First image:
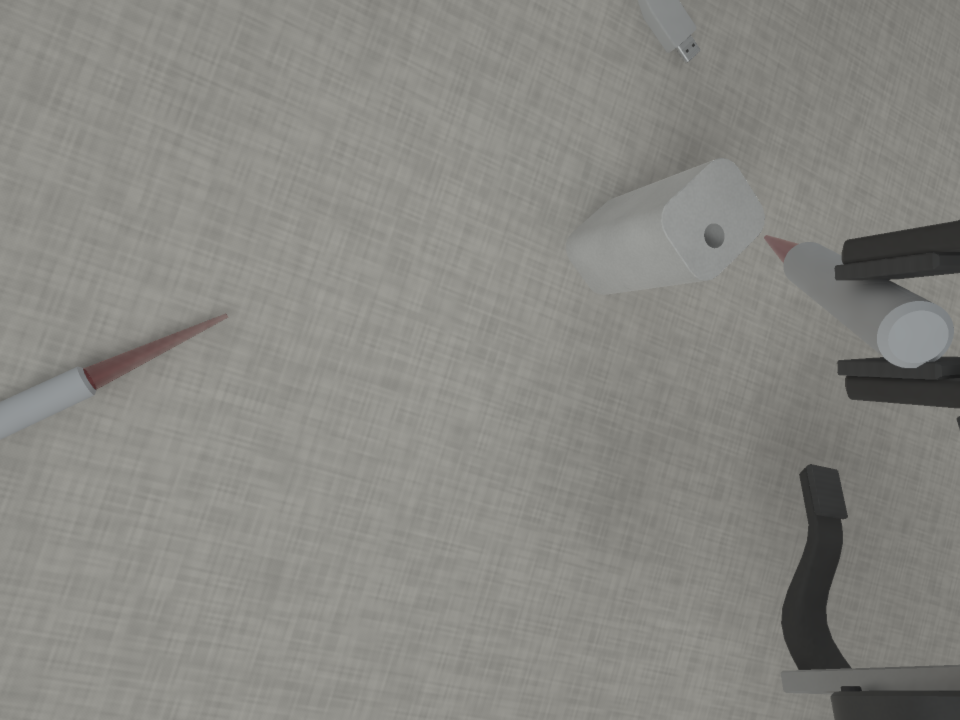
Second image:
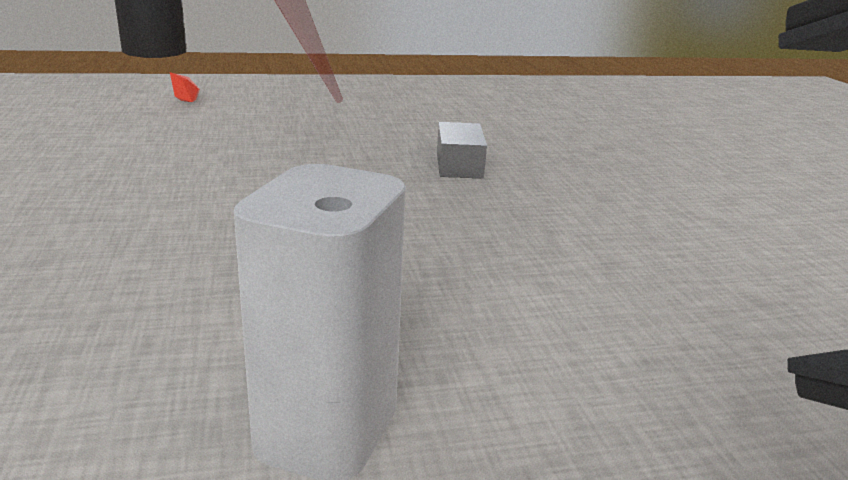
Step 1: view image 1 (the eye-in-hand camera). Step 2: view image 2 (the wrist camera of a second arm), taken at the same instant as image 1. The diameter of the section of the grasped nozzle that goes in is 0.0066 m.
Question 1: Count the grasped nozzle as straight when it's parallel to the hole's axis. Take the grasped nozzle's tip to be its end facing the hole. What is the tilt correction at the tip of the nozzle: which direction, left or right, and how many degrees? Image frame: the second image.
Left, 20°
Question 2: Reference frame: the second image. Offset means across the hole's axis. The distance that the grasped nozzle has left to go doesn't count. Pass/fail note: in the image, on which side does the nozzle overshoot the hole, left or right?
Right
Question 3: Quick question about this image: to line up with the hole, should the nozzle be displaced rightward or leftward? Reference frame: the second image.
It should be displaced leftward.
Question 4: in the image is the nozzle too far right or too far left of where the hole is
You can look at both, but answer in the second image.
too far right
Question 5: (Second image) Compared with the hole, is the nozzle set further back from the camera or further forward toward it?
Further forward
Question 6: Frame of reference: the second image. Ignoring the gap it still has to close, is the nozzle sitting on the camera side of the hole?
Yes
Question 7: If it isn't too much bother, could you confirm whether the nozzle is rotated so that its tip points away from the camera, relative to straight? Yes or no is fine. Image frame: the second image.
Yes
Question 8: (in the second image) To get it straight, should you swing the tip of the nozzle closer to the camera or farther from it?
closer
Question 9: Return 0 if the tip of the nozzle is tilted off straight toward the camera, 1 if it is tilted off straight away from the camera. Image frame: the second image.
1
